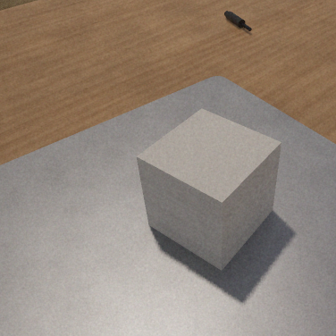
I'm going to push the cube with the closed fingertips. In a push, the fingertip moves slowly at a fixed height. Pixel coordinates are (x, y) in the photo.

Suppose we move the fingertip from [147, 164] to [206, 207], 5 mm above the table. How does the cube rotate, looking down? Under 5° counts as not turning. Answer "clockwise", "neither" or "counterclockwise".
neither
